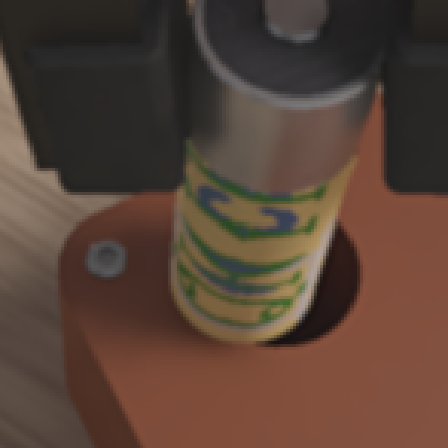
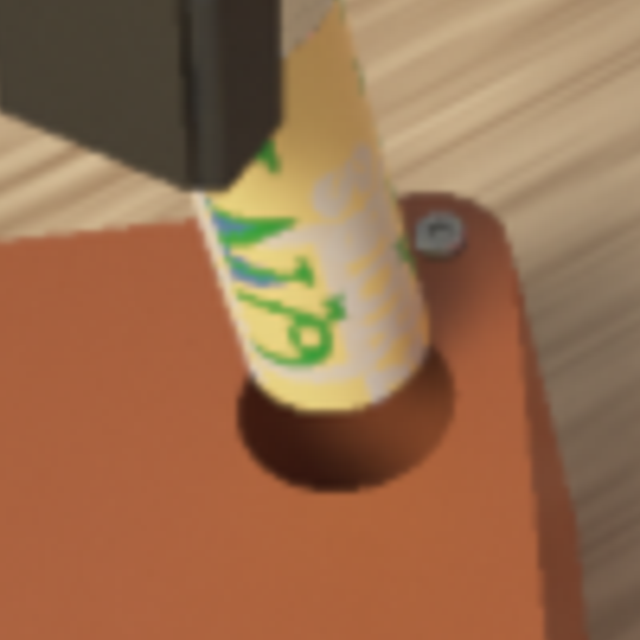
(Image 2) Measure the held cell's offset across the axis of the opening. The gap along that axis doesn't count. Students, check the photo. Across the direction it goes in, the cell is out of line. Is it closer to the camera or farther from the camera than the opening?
Farther
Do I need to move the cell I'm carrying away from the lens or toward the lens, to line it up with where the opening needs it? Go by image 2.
I need to move it toward the lens.
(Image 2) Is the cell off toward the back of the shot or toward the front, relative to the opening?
Toward the back
